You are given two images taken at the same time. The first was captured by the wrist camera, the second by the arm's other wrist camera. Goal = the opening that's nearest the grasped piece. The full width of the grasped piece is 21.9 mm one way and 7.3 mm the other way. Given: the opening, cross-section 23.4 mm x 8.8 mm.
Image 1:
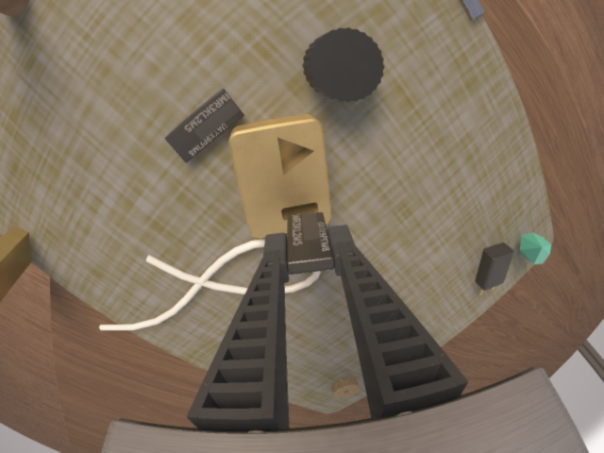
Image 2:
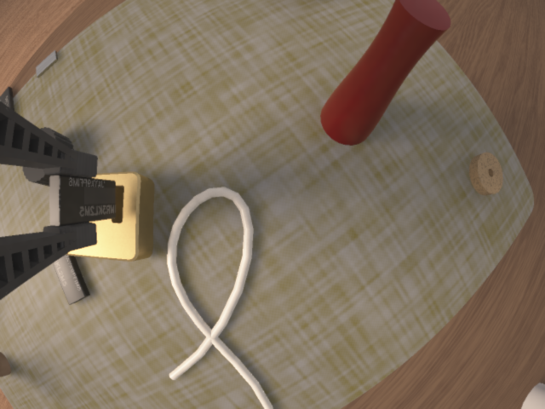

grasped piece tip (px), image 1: [305, 219]
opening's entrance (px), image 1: [300, 211]
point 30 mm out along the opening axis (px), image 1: [309, 235]
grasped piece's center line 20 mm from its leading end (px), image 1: [307, 236]
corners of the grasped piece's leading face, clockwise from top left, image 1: [286, 215], [323, 211], [324, 222], [288, 226]
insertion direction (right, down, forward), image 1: [-0.17, -0.48, 0.86]
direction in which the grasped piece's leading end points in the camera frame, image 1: [-0.04, -0.49, 0.87]
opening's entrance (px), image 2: [117, 204]
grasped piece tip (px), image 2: [110, 199]
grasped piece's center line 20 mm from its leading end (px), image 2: [90, 199]
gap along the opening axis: 9 mm
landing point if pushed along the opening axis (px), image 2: [118, 201]
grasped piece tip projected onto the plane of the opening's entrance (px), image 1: [303, 212]

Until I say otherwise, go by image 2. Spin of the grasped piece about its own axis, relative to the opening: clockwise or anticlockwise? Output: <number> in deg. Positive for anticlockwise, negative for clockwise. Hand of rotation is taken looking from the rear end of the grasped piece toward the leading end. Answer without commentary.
-0.6

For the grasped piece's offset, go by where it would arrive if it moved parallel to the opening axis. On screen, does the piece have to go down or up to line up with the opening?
Down

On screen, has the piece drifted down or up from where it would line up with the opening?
Up

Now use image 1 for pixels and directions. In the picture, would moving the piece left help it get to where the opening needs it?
Yes

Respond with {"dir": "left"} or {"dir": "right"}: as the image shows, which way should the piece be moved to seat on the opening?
{"dir": "left"}
